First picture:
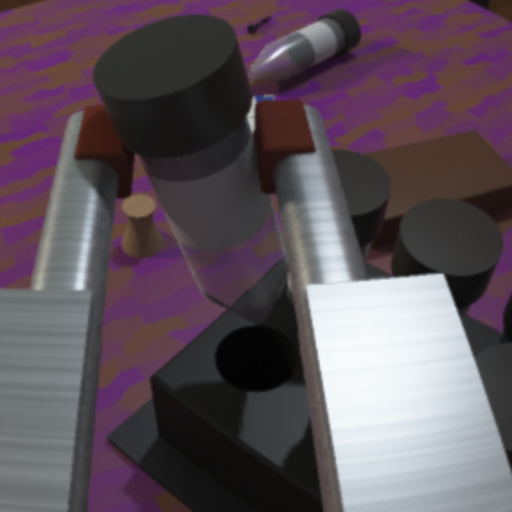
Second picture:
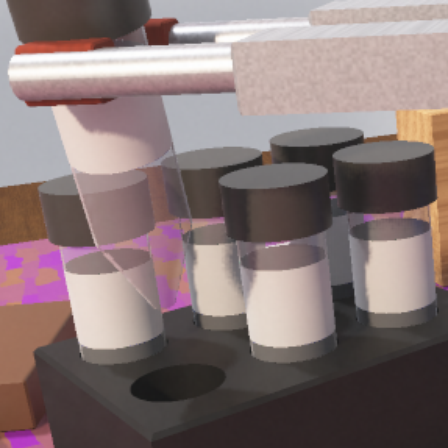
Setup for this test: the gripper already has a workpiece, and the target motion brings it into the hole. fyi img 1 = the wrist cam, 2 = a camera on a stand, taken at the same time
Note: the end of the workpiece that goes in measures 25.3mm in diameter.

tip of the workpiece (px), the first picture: (258, 314)
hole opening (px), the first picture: (256, 357)
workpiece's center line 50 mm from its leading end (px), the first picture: (215, 198)
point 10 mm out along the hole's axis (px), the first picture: (257, 340)
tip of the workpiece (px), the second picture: (164, 303)
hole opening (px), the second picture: (178, 382)
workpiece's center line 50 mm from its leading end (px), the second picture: (116, 132)
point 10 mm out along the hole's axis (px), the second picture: (172, 349)
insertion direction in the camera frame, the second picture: [0.06, 0.92, 0.39]
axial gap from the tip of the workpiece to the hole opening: 23.5 mm
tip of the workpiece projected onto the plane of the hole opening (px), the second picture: (177, 382)
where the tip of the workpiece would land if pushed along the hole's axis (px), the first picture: (254, 357)

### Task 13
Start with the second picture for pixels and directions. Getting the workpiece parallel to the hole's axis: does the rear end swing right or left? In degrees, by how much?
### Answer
right, 5 degrees

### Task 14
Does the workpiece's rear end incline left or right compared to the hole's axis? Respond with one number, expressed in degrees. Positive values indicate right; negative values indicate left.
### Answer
-5

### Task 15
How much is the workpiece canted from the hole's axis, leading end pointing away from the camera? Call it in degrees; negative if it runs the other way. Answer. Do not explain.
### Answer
14

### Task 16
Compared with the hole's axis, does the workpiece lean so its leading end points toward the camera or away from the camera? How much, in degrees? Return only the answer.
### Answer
away, 14 degrees

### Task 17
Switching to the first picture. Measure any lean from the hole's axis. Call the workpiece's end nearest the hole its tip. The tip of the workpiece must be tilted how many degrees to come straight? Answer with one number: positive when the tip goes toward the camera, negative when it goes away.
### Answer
+3°

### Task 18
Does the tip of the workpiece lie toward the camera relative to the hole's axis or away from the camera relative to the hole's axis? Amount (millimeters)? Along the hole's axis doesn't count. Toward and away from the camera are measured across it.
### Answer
0.0 mm

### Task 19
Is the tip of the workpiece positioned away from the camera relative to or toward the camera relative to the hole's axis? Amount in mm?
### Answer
0.0 mm
